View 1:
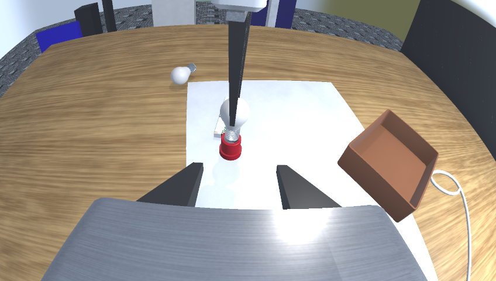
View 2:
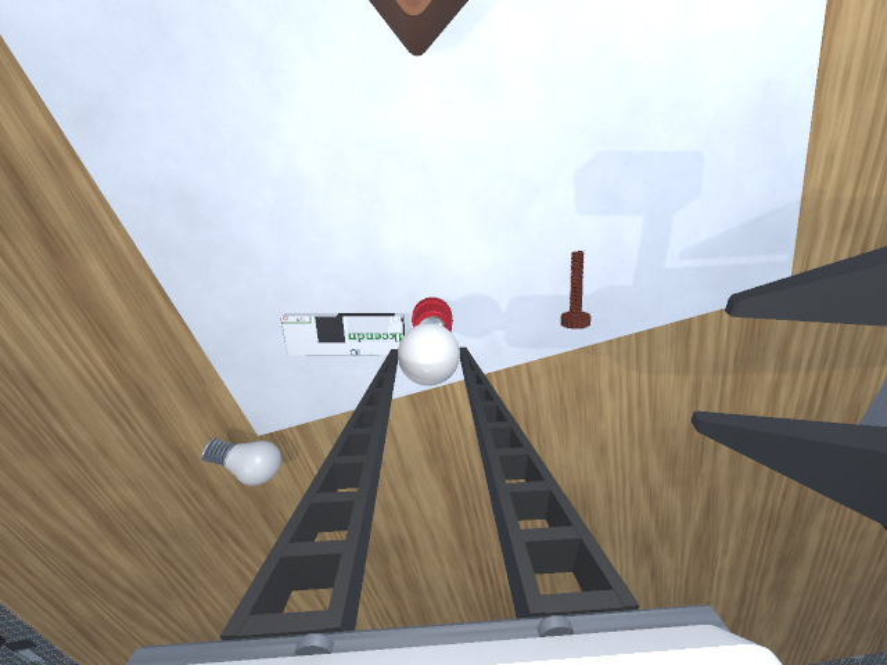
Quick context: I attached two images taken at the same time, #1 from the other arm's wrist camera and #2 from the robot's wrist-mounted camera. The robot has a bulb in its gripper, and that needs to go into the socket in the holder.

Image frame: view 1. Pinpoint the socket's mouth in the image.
(231, 137)

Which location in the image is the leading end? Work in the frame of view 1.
(232, 136)

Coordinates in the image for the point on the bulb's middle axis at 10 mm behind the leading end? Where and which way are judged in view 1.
(232, 130)

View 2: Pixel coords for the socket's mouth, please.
(432, 329)

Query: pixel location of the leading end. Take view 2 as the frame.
(431, 329)

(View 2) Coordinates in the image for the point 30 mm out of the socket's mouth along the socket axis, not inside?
(432, 349)

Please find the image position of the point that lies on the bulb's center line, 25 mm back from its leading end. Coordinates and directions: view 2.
(429, 345)

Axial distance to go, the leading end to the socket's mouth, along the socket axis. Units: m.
0.002 m

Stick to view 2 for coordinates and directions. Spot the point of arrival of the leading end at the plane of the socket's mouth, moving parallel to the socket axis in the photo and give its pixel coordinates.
(431, 328)

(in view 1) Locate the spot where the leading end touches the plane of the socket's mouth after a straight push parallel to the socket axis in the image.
(231, 137)

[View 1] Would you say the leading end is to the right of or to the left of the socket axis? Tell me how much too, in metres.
0.001 m right

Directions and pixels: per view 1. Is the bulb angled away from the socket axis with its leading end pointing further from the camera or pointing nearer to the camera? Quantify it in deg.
2° nearer

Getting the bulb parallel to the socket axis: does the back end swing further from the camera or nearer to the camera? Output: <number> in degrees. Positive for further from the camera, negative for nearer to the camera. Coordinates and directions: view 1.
-2
